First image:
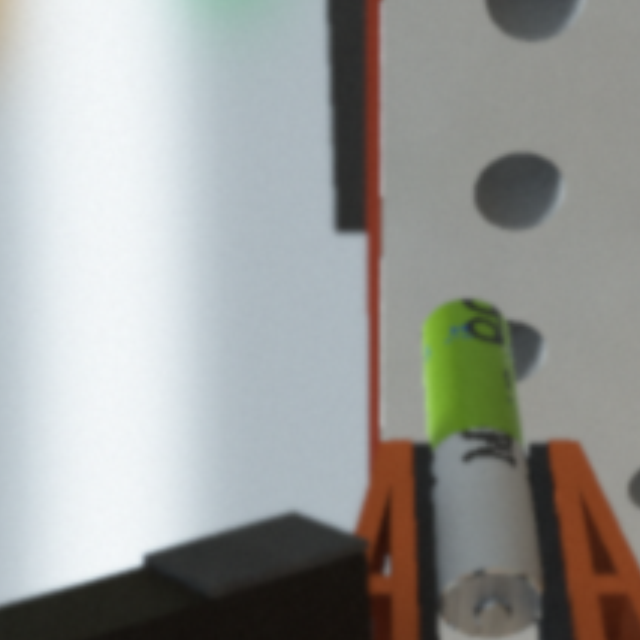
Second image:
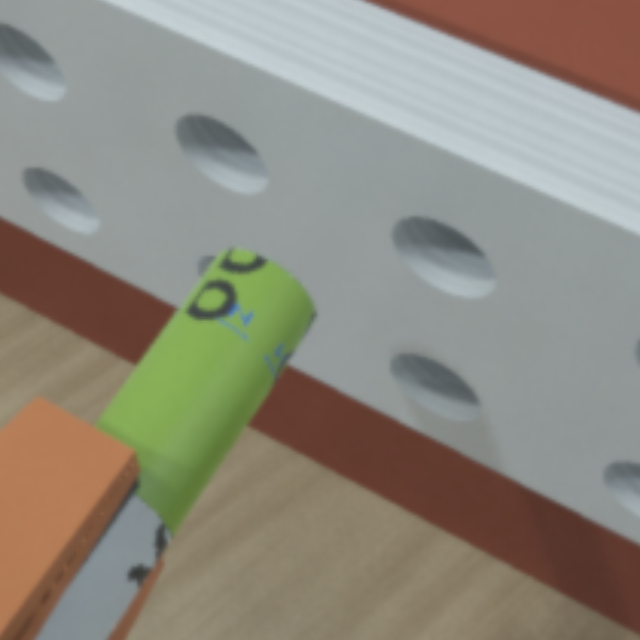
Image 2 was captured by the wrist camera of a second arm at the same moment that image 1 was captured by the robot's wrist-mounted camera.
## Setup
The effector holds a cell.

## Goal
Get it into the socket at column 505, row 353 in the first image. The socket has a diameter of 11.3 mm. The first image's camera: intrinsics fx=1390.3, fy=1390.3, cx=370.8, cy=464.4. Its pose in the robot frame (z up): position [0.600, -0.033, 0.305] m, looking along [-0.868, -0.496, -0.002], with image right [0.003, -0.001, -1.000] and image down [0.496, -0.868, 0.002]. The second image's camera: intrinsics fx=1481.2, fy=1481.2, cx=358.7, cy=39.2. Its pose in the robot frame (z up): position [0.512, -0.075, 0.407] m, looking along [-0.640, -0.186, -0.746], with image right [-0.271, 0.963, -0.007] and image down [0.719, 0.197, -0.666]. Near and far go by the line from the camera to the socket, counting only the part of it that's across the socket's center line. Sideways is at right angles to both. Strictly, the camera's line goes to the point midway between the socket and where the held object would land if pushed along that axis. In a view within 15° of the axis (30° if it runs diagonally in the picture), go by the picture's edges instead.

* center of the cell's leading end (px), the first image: (464, 331)
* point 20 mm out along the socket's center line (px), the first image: (516, 453)
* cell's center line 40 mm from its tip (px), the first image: (489, 577)
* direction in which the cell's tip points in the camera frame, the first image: [-0.01, -0.68, 0.73]
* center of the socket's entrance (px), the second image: (221, 154)
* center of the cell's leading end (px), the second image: (268, 285)
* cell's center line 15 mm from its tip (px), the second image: (174, 420)
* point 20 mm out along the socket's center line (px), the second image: (105, 301)
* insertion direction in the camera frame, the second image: [0.49, -0.65, 0.58]
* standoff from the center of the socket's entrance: 0.015 m
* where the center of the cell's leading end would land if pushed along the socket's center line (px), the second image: (348, 171)
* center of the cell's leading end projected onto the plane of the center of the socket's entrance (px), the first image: (458, 261)
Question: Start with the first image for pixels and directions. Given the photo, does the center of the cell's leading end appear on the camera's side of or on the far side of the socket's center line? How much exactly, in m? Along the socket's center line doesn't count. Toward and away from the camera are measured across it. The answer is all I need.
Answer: camera's side, 0.016 m
